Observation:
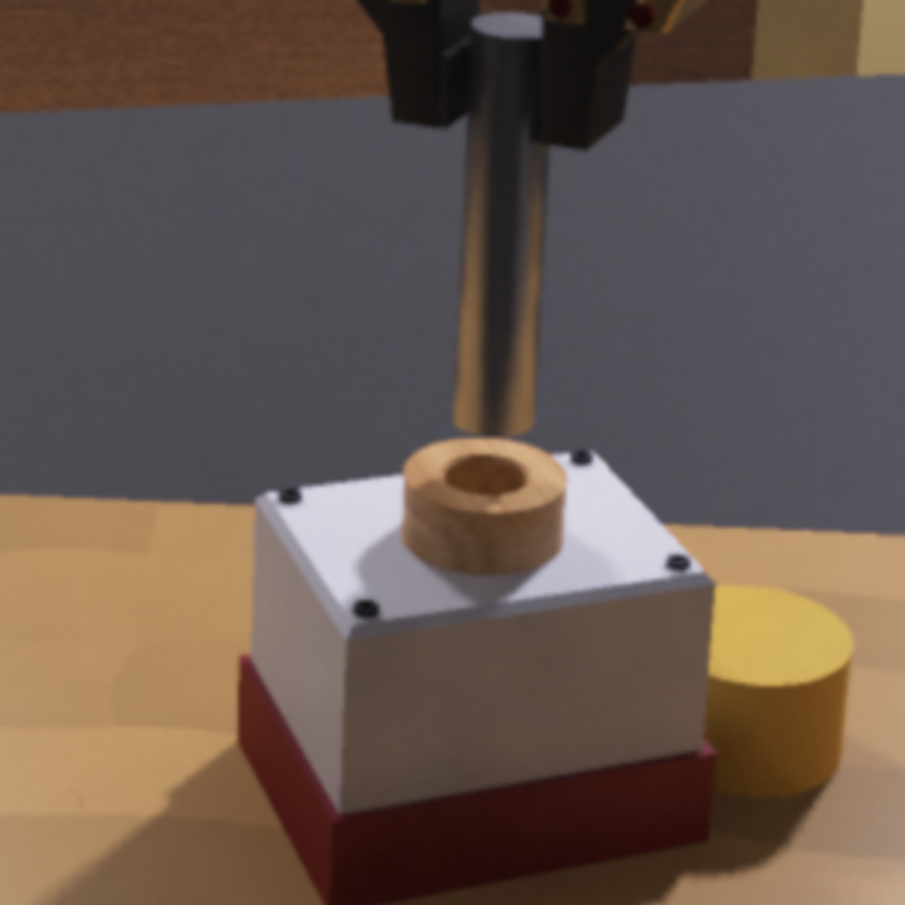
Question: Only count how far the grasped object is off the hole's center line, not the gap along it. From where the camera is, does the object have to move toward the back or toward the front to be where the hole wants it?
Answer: front
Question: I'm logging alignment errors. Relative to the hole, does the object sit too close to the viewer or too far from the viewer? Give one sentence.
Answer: It sits too far from the viewer.
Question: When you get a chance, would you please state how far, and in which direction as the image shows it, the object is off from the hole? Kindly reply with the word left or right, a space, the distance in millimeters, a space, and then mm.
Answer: right 0.9 mm
